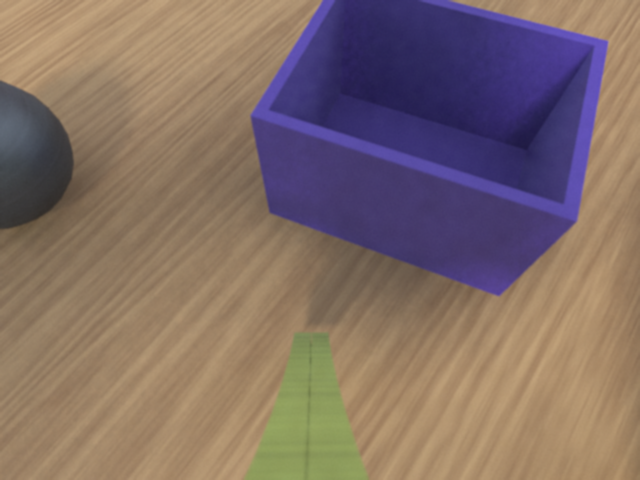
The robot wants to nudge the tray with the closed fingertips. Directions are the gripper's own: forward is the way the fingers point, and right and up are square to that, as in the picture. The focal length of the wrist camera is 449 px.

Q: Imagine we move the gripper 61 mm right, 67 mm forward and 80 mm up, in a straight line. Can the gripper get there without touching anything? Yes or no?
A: No

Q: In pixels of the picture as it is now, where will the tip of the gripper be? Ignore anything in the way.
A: [449, 103]
